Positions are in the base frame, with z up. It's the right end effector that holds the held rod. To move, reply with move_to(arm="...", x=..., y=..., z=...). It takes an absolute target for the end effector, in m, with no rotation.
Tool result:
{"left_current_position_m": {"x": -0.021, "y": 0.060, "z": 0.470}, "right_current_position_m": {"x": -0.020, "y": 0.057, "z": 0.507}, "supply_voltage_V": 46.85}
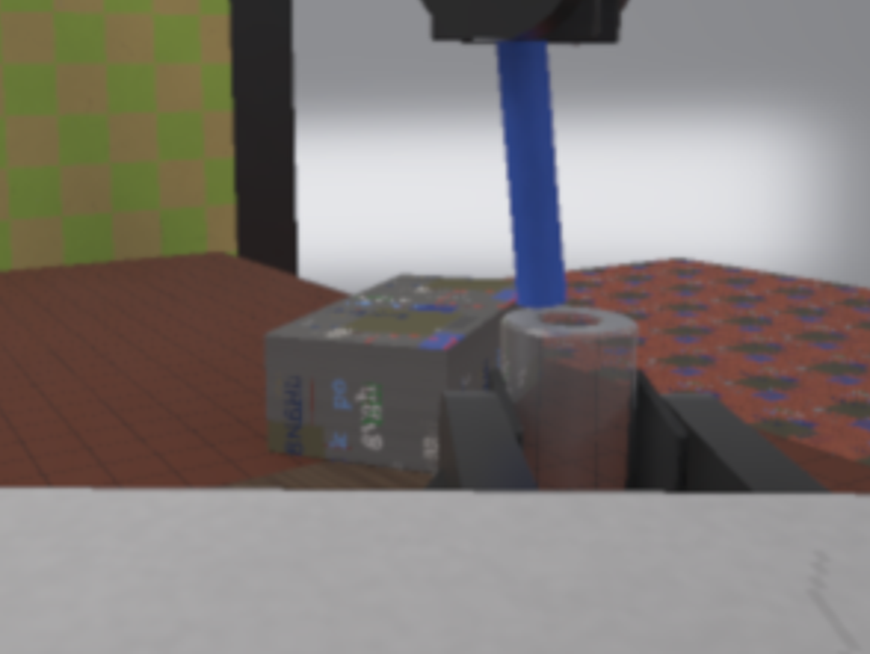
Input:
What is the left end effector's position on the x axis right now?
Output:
-0.021 m
